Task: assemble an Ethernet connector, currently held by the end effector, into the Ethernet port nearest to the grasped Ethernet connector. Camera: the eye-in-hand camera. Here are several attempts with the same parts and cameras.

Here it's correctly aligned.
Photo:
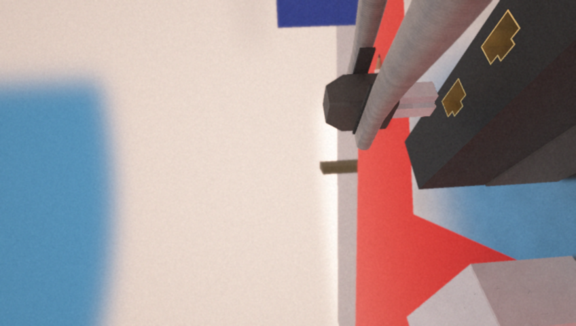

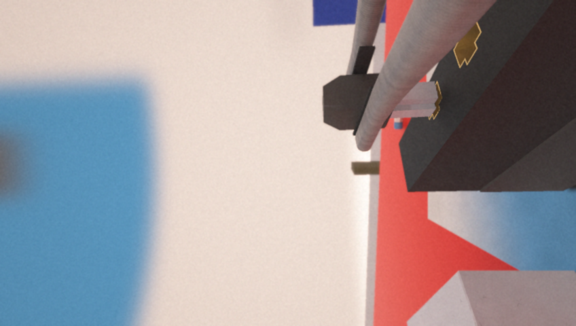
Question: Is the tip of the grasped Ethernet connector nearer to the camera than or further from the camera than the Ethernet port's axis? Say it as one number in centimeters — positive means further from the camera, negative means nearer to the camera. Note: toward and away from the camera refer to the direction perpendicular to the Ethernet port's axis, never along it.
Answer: -0.29
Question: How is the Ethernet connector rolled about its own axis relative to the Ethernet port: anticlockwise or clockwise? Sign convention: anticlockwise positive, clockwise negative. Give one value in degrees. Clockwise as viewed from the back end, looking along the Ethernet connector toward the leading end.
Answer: -6
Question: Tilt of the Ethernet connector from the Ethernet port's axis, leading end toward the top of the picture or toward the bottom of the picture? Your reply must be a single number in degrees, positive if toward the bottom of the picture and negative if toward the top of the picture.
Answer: -1
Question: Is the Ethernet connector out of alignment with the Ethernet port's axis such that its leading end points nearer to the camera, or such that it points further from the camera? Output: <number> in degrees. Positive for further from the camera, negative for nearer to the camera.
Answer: 0
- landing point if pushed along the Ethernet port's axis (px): [436, 98]

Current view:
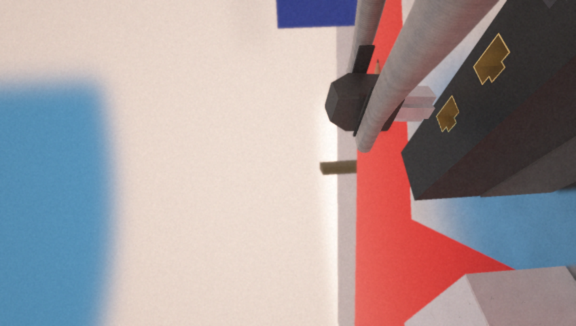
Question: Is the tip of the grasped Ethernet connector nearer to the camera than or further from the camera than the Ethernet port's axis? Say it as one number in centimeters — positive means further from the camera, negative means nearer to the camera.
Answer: 0.29
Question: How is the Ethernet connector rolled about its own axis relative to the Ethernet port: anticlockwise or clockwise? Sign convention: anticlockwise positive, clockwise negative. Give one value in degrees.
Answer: 12
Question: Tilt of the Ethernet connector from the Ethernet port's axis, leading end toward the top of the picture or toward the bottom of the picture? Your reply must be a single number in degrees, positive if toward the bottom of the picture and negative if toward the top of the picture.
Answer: 3
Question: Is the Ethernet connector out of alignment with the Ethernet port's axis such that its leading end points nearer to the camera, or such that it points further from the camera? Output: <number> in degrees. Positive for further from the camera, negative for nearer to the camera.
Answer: 9
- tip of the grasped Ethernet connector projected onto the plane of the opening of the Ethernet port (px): [443, 103]

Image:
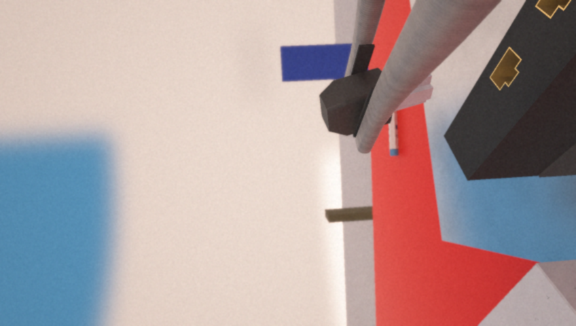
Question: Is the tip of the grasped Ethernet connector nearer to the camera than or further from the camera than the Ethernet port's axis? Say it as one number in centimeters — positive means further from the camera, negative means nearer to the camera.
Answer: 0.26
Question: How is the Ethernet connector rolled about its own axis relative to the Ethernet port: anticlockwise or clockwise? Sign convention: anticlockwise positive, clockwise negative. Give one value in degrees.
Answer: 2
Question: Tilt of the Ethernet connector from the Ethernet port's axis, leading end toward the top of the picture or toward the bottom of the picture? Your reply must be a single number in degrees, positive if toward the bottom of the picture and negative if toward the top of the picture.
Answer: -13
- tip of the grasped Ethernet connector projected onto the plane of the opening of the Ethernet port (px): [497, 80]

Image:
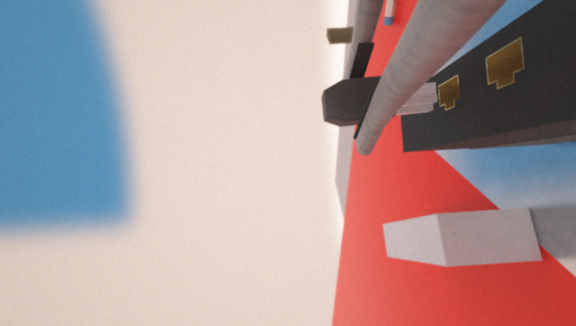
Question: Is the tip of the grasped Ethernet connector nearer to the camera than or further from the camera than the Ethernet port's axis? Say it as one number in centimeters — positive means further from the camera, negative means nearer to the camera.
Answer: 0.38
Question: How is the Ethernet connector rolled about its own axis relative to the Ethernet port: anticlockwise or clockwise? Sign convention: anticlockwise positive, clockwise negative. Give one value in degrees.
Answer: -2
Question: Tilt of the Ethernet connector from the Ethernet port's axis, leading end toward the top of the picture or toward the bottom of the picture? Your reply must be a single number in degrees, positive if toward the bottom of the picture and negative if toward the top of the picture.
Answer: -2
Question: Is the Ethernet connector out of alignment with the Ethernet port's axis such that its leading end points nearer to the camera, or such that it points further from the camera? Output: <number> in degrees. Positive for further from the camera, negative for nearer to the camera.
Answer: -1
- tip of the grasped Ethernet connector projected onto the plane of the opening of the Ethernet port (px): [442, 95]

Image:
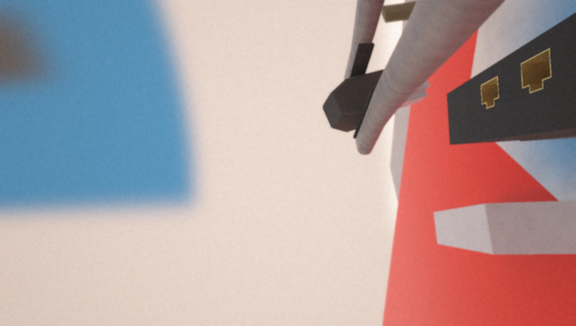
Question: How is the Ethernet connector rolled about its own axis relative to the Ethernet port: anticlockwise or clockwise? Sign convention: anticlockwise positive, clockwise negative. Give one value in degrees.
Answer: 14
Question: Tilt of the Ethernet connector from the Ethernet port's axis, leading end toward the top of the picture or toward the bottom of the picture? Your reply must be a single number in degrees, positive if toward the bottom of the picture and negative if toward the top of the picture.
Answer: -9
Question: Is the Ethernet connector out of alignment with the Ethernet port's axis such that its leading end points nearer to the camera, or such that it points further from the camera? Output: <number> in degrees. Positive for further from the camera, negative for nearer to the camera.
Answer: 29
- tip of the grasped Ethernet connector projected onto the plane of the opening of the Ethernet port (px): [488, 79]

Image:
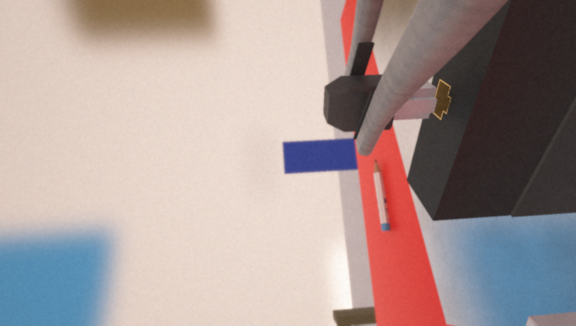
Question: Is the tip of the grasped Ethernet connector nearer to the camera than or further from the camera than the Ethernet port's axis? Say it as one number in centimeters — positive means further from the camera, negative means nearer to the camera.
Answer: 0.00
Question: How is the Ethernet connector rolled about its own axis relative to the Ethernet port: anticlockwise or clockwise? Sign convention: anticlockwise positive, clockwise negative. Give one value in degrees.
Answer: 0
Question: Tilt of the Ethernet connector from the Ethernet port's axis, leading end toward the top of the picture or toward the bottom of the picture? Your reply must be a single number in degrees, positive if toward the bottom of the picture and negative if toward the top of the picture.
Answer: 0
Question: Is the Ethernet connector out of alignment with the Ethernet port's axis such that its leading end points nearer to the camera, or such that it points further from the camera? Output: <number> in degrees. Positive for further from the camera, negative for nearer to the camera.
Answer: 0
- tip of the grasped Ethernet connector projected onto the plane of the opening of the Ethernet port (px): [440, 99]

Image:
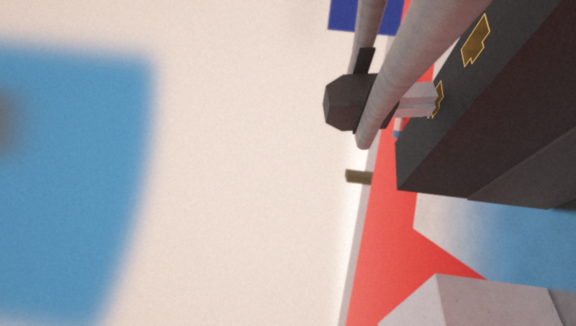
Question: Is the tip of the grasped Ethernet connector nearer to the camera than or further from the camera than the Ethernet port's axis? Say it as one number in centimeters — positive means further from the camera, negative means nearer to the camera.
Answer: -0.15
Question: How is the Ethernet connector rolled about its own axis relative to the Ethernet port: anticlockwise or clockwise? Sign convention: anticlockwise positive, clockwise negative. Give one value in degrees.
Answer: 0
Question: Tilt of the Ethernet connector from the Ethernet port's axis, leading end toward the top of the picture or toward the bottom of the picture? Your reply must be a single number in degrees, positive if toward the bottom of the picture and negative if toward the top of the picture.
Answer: -8
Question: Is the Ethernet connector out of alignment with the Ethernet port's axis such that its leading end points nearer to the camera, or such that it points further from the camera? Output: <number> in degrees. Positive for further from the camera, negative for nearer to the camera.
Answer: 8
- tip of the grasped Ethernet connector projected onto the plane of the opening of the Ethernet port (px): [435, 100]
